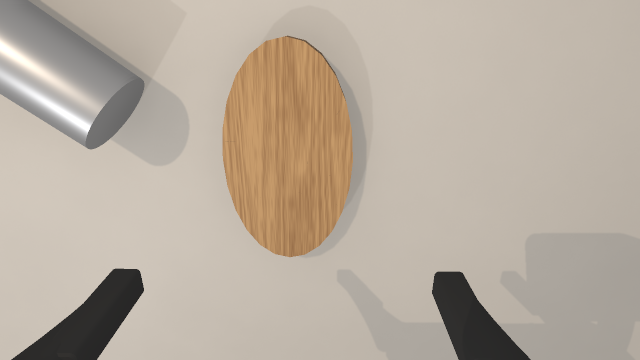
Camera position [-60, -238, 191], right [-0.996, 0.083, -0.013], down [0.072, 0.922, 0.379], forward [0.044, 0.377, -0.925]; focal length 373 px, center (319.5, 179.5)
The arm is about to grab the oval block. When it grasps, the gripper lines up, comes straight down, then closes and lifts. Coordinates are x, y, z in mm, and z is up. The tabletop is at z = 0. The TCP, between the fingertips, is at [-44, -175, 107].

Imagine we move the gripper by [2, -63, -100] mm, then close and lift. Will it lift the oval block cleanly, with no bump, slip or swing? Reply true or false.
false
